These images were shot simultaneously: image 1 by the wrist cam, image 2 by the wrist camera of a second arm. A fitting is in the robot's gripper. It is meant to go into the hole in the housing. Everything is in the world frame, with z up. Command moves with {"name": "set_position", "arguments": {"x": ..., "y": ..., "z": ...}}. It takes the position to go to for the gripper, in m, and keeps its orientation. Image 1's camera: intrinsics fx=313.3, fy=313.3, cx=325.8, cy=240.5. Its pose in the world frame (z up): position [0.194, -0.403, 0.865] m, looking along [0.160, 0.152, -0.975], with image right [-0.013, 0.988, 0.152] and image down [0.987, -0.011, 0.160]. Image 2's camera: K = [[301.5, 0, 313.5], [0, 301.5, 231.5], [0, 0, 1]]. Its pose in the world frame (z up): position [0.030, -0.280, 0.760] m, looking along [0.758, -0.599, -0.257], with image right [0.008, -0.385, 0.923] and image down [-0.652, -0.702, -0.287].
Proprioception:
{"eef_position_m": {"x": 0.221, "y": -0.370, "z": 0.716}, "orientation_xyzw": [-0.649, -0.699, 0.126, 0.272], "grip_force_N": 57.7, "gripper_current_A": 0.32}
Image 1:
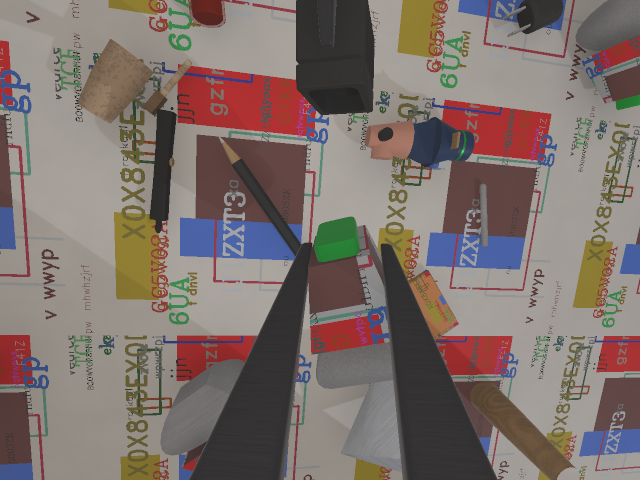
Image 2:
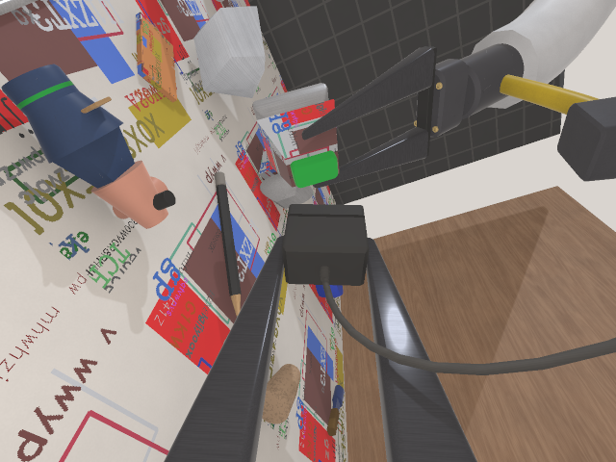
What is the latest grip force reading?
57.7 N

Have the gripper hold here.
{"name": "set_position", "arguments": {"x": 0.221, "y": -0.370, "z": 0.716}}
